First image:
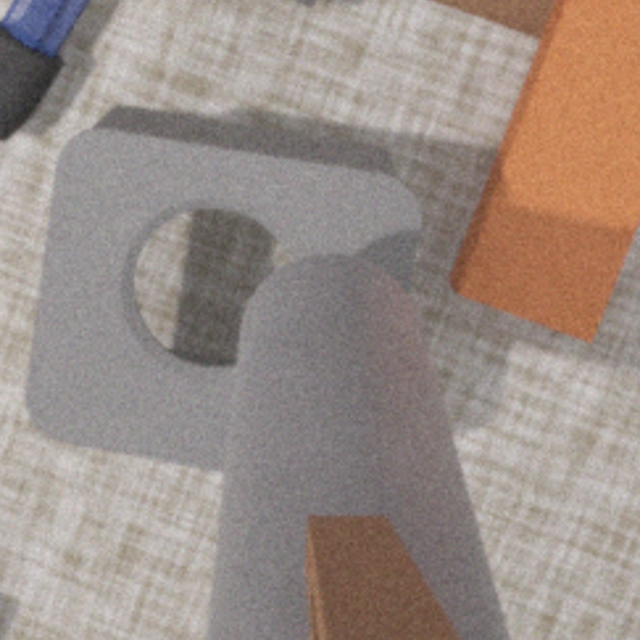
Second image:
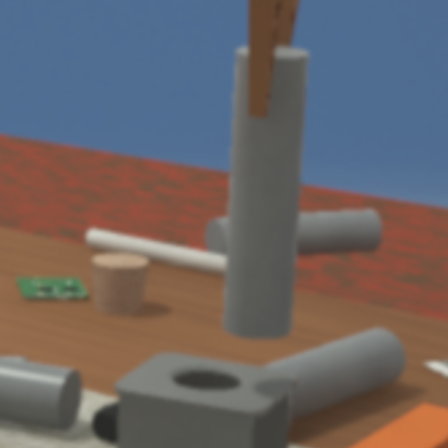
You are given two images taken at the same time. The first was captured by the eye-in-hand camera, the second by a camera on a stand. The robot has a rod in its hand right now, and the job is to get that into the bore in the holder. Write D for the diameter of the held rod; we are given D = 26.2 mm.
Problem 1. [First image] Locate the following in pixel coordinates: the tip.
(330, 341)
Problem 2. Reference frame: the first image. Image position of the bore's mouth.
(213, 290)
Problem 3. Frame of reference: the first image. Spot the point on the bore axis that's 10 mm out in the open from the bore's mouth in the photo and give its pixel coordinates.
(209, 308)
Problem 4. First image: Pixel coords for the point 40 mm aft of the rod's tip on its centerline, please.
(341, 467)
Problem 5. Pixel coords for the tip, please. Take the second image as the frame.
(257, 328)
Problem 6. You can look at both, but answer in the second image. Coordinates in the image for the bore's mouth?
(207, 377)
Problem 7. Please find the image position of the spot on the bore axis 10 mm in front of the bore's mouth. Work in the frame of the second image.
(208, 353)
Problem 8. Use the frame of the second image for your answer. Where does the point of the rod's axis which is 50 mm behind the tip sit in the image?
(264, 201)
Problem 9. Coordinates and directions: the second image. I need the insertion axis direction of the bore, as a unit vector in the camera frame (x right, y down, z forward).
[-0.03, 0.97, 0.23]
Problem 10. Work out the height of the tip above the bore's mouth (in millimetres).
22.4 mm
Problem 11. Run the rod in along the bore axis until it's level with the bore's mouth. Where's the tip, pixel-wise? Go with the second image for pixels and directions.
(254, 383)
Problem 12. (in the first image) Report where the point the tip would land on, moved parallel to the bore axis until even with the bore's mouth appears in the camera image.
(327, 298)
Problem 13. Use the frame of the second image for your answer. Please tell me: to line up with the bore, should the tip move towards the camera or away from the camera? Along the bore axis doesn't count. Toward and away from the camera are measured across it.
away
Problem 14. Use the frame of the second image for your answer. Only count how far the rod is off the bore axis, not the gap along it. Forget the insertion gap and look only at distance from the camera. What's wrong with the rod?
Too close to the camera.
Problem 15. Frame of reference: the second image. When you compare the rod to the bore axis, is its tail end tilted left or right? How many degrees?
left, 0.1°
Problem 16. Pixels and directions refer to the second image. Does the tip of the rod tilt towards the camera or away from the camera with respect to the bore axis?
away
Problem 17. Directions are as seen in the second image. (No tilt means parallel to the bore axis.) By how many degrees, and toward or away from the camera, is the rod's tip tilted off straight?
2.6 degrees, away from the camera.
